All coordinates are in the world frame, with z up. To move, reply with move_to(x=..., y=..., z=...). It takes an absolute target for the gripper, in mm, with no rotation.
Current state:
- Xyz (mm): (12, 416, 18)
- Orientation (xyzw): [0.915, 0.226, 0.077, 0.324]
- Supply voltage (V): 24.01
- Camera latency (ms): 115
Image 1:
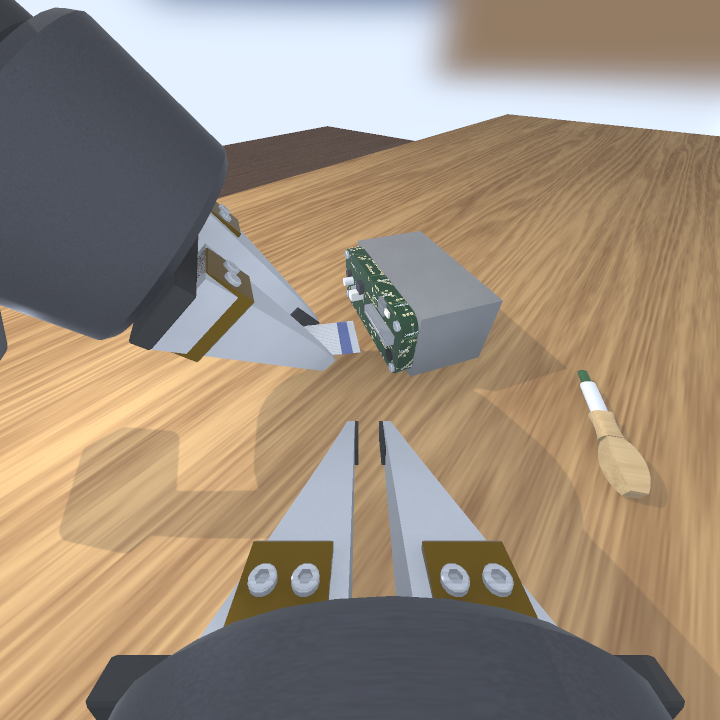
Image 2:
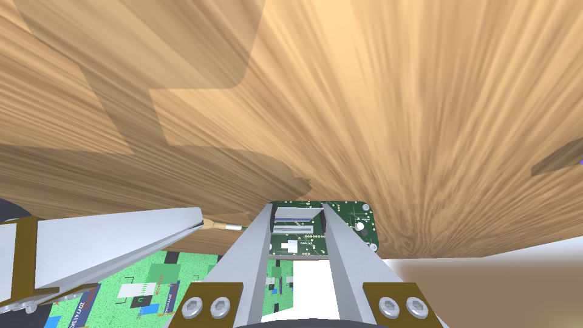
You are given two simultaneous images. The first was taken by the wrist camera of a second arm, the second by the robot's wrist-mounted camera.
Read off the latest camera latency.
115 ms
